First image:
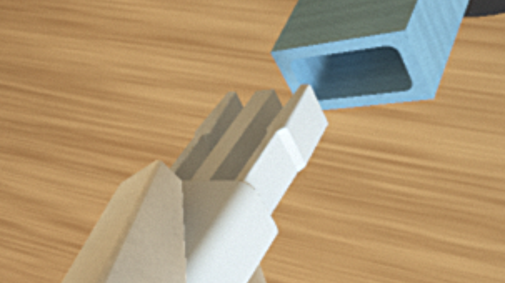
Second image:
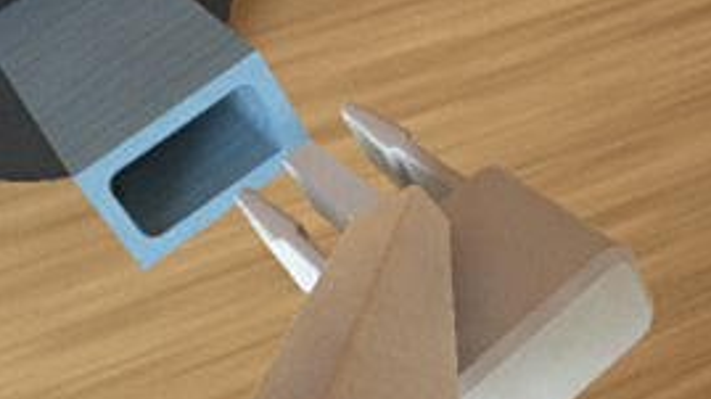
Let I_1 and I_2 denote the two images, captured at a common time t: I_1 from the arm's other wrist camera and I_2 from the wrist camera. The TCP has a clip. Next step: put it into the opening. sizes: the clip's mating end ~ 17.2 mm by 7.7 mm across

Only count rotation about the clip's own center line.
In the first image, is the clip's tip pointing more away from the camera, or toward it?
Away

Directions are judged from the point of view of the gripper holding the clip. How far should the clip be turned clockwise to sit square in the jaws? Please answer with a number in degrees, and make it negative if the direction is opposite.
-7
